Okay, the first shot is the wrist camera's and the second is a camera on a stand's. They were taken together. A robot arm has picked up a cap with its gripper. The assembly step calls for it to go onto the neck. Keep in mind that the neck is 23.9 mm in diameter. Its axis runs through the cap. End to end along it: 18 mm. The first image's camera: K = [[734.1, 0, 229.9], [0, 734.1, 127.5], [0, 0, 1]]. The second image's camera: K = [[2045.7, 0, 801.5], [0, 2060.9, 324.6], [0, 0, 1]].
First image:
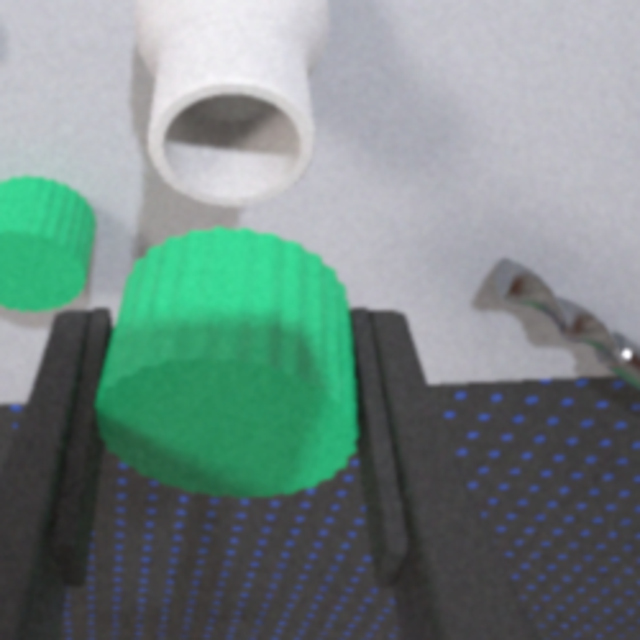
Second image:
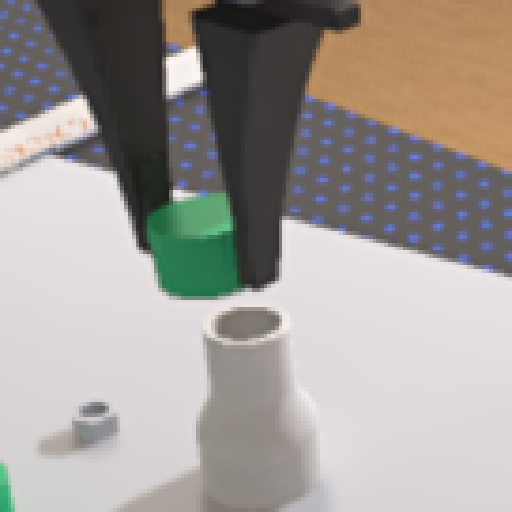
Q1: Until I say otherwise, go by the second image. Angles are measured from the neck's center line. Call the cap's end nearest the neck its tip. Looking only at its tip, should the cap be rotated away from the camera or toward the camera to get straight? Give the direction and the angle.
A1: Away from the camera, 4°
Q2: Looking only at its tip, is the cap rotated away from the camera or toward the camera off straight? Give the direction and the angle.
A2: Toward the camera, 4°
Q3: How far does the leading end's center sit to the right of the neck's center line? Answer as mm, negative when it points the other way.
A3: -7.1
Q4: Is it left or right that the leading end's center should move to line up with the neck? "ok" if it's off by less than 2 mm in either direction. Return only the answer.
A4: Right
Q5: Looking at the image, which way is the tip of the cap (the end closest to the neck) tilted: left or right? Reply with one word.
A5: right
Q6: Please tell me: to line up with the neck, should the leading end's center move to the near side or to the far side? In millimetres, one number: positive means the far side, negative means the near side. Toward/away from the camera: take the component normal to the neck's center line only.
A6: 7.5
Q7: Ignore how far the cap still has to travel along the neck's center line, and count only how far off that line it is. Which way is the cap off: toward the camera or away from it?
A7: Toward the camera, 7.5 mm.
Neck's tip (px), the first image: (231, 148)
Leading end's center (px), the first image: (236, 305)
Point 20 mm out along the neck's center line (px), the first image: (232, 256)
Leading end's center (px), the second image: (213, 276)
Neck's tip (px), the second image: (246, 323)
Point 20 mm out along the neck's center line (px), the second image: (239, 259)
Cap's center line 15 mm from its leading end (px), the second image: (204, 225)
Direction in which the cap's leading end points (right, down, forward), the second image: [0.03, 0.90, 0.44]
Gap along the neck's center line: 19.4 mm
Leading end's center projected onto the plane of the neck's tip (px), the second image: (221, 339)
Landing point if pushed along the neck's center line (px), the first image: (235, 200)
